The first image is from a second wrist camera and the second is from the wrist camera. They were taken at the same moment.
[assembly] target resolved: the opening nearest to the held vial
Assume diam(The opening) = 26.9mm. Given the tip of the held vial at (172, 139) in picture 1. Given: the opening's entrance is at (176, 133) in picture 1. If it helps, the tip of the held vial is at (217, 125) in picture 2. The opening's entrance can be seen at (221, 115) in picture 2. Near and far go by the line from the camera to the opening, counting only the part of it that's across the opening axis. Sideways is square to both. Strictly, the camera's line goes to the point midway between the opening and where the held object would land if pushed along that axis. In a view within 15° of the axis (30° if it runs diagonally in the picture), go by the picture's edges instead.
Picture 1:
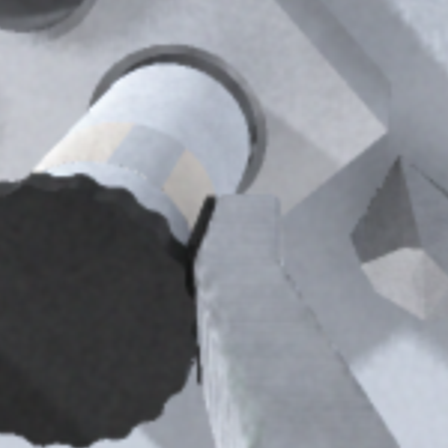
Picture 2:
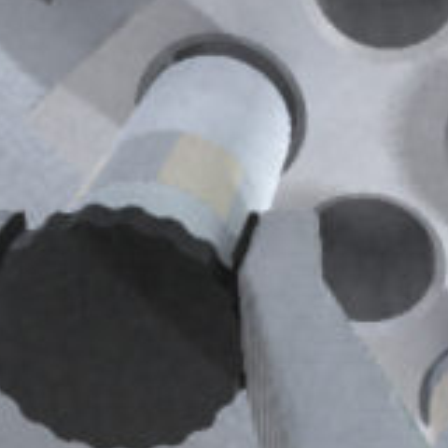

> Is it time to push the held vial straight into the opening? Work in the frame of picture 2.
Yes. It's lined up and straight, so slide it straight in.
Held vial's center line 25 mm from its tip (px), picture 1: (142, 185)
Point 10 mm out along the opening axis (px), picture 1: (166, 149)
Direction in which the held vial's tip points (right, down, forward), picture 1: [0.00, -0.34, 0.94]
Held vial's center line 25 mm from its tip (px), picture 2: (190, 180)
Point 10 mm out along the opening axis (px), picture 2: (211, 135)
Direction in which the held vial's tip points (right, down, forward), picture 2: [0.00, -0.44, 0.90]
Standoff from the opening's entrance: 4 mm
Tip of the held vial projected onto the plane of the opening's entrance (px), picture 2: (221, 116)
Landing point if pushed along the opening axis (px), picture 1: (176, 132)
